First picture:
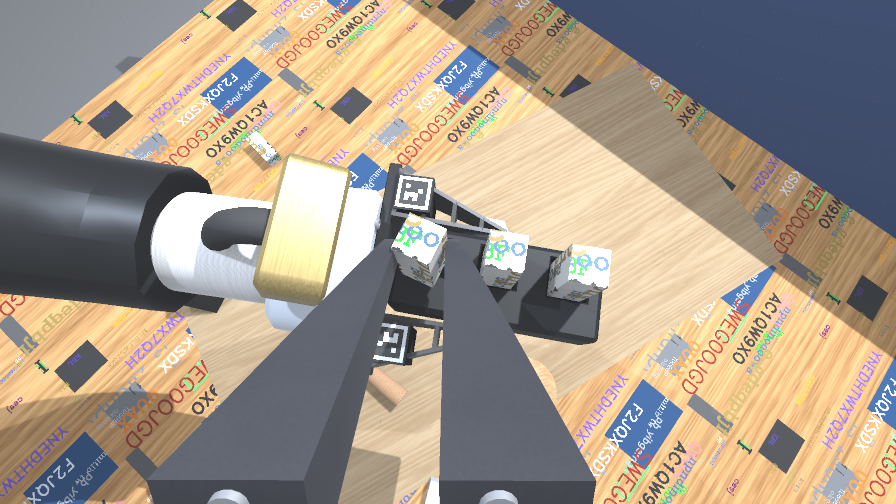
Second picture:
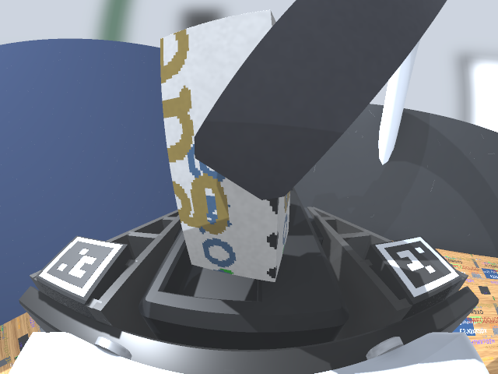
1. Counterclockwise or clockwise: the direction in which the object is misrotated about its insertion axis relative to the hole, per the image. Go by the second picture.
clockwise
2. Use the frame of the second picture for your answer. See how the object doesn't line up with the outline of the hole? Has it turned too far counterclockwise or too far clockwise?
clockwise
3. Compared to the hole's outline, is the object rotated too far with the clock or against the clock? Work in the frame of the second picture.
with
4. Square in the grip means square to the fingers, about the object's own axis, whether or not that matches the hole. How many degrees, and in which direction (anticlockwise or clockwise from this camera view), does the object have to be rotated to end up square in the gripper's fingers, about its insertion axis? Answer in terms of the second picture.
25°, anticlockwise
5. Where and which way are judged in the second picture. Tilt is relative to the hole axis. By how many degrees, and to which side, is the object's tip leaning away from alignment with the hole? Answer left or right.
3 degrees, right
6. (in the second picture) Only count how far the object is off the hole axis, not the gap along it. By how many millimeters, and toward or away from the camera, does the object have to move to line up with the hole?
1.2 mm away from the camera.
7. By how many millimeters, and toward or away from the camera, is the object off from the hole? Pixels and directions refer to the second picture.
1.2 mm toward the camera.
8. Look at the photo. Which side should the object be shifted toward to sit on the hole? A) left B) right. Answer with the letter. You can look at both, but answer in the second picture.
A
